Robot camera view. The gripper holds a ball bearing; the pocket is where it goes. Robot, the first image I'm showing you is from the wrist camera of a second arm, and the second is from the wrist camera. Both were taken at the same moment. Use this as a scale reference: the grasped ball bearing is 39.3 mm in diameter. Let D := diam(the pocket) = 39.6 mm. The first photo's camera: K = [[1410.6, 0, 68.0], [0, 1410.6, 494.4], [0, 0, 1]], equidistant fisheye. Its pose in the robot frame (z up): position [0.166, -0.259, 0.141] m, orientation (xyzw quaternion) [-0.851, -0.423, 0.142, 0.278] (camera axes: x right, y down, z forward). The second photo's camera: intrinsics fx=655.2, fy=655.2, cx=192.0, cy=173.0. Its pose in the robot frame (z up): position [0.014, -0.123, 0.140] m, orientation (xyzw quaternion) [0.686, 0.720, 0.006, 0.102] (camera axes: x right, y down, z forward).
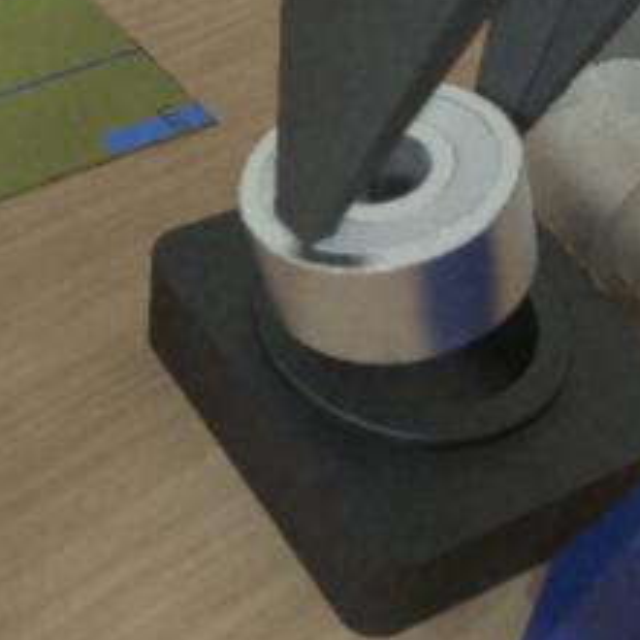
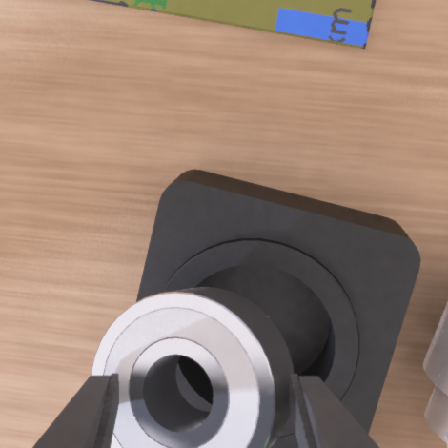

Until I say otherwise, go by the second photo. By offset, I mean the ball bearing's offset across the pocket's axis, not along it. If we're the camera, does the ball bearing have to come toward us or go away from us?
toward us
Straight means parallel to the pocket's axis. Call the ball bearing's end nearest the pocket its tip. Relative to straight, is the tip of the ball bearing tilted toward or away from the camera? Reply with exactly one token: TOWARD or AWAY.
AWAY
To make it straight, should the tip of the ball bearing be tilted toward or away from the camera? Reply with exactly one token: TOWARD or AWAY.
TOWARD
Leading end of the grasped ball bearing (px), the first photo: [401, 260]
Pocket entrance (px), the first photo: [416, 309]
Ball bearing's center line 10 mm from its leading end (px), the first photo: [388, 208]
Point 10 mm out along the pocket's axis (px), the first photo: [428, 264]
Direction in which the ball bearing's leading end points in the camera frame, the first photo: [0.33, 0.59, 0.73]
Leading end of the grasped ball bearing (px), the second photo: [206, 376]
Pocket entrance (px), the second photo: [253, 342]
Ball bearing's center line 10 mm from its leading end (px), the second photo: [190, 385]
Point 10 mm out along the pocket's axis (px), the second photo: [250, 360]
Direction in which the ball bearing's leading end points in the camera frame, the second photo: [0.35, 0.10, 0.93]
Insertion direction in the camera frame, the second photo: [0.14, -0.15, 0.98]
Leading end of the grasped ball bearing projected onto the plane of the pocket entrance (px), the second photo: [215, 345]
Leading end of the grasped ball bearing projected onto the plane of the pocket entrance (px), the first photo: [382, 341]
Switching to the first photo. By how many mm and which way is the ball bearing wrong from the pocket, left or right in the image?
4.0 mm left
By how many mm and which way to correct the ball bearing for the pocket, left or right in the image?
4.0 mm right
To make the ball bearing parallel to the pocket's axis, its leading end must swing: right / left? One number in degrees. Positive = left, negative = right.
19
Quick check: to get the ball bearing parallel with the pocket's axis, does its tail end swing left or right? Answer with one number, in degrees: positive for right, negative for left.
19
